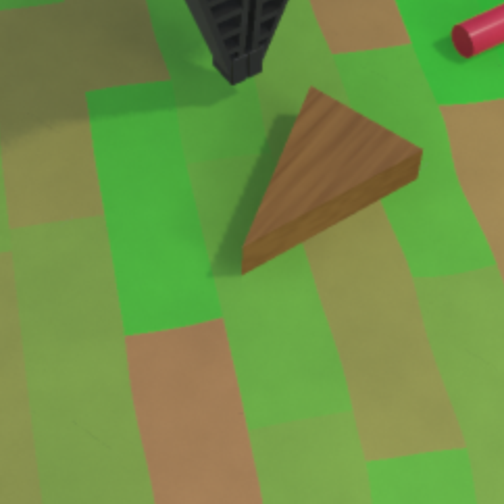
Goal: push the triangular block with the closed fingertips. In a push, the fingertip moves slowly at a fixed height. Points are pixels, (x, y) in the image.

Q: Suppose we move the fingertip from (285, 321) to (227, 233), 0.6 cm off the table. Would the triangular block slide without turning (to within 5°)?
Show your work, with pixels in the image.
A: In the image, it goes mostly up.
The center of mass is at (325, 172). Projected to the push's height, it's at (324, 179).
The push's line passes left of the center of mass.
Pushing up, left of the center of mass, turns it clockwise.
Answer: No.
